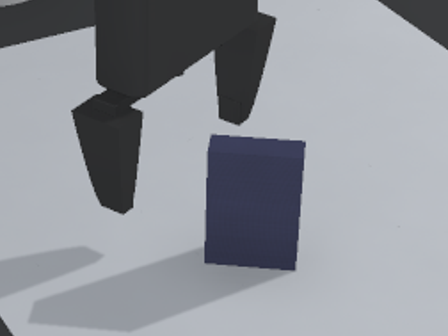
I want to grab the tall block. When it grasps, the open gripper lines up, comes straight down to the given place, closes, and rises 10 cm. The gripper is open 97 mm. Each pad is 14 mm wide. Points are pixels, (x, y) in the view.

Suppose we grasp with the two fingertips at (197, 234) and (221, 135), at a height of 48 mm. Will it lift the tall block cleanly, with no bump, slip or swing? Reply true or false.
true
